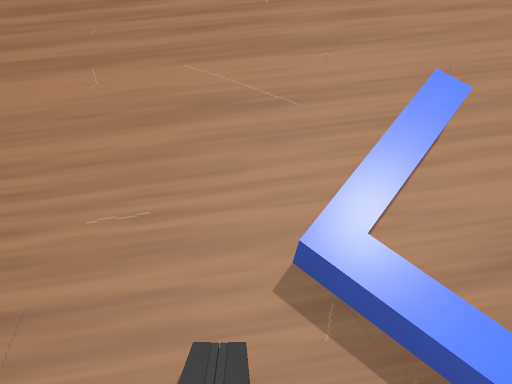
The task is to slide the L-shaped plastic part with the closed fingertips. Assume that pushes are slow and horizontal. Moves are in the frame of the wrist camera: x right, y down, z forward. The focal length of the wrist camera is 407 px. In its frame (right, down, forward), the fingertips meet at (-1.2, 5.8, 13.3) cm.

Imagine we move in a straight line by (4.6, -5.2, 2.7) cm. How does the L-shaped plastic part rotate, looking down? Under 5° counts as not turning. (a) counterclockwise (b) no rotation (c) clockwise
c
